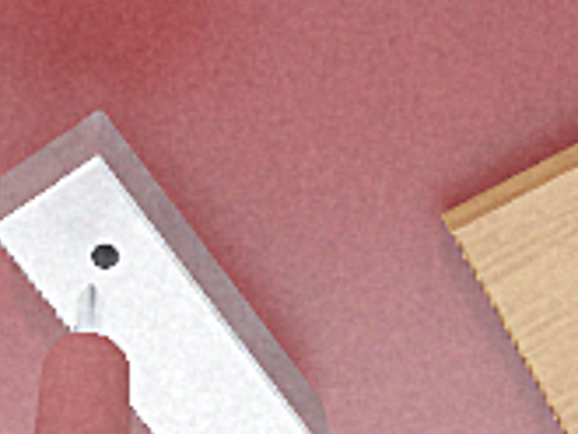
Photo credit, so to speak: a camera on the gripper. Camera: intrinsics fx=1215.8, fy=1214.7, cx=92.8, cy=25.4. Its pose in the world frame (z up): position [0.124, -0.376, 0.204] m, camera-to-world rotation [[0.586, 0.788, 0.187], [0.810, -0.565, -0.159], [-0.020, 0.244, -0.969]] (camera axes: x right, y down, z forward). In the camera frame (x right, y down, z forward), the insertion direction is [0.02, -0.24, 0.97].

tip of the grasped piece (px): [91, 283]
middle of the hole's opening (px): [105, 256]
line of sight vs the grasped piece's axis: 26°
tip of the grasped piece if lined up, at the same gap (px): [105, 264]
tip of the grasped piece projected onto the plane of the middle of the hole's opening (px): [91, 275]
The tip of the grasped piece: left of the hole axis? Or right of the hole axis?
left
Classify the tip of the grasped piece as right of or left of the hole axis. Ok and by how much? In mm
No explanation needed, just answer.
2 mm left
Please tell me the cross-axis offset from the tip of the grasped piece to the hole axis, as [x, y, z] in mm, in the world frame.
[-1.4, 3.8, 0.0]
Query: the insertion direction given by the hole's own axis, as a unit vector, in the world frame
[0.00, 0.00, -1.00]
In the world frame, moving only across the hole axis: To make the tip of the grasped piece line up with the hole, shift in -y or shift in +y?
+y
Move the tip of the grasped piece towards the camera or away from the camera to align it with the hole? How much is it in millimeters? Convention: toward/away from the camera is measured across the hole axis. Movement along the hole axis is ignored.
3 mm towards
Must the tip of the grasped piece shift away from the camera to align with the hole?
no
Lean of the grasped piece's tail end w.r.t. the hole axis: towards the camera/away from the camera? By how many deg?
0°
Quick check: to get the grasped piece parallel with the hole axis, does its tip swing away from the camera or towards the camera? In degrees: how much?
0°
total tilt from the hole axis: 0°
